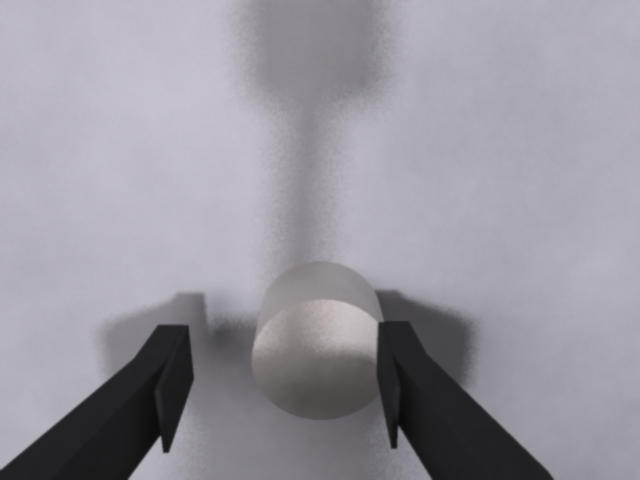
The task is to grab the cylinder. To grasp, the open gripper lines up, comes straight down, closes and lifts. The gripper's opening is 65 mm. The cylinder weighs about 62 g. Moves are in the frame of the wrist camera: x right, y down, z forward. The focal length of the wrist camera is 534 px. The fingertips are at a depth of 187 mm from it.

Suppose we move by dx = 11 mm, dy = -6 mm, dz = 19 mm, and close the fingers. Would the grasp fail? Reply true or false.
false

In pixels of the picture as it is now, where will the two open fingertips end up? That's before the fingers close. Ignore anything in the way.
(231, 326) and (399, 323)

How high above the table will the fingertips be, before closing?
17 mm
